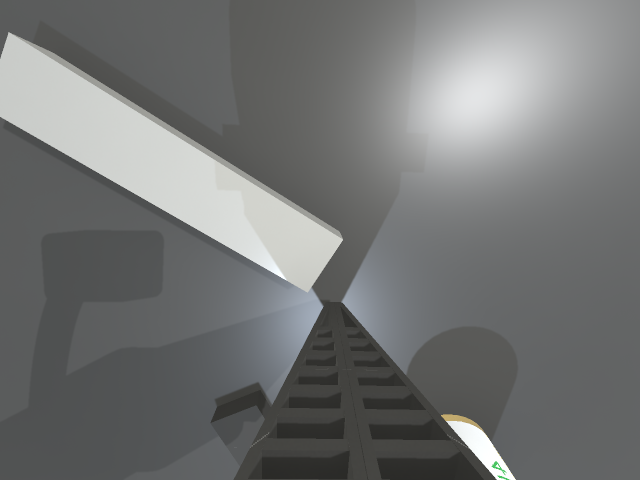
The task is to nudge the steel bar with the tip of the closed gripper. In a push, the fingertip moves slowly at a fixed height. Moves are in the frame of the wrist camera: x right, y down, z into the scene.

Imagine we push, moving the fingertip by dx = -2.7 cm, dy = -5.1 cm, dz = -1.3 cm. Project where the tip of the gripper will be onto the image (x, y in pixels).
(282, 221)

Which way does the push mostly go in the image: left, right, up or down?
up

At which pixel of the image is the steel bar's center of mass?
(186, 178)

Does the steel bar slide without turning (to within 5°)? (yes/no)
no
